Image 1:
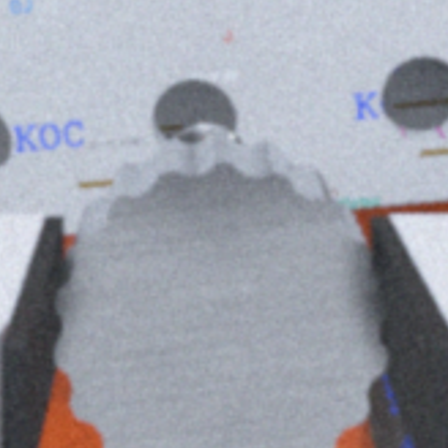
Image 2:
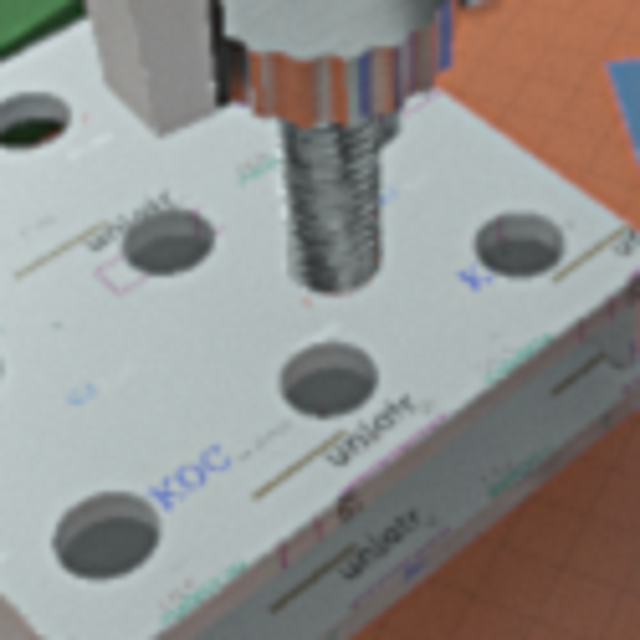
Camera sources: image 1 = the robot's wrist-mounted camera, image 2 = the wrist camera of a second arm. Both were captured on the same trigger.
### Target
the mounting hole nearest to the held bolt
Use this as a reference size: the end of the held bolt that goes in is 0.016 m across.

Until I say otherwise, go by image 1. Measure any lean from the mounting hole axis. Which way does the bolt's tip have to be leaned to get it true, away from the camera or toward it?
Toward

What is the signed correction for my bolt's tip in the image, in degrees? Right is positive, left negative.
3.0°

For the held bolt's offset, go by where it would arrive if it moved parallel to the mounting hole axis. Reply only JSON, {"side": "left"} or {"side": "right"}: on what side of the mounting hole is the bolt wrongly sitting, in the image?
{"side": "right"}

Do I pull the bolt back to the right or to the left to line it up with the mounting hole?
left

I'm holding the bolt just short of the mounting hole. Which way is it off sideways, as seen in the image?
Right.
